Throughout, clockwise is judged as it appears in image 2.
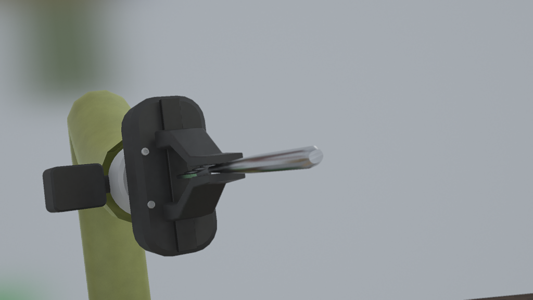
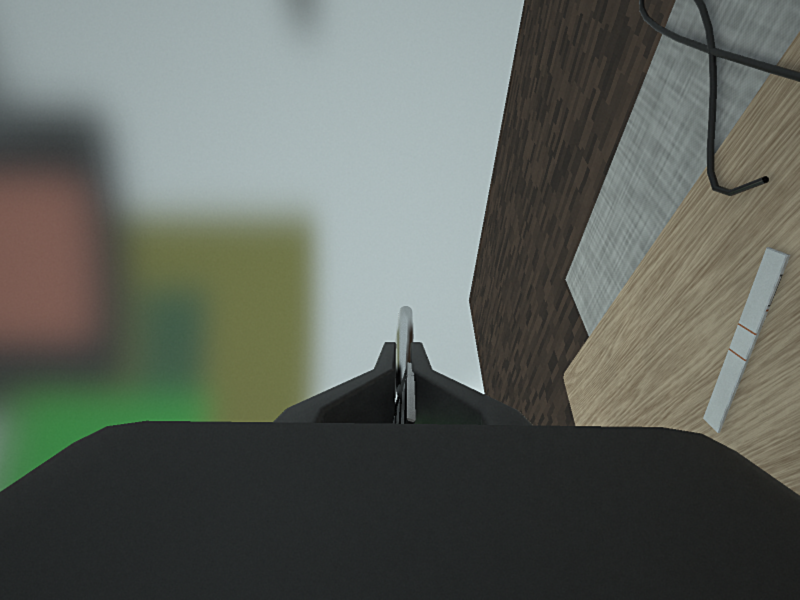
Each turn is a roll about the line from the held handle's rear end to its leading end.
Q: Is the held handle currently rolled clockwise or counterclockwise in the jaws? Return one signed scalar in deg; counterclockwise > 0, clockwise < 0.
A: -15
